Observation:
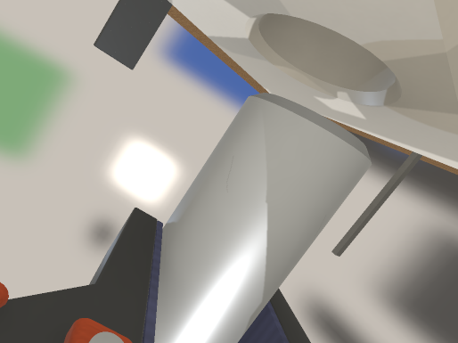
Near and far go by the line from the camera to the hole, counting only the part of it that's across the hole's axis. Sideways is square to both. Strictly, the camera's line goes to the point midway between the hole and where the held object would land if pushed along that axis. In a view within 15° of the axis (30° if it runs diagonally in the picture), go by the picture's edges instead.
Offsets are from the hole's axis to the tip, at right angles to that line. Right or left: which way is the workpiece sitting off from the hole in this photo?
right
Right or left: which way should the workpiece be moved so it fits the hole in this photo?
left
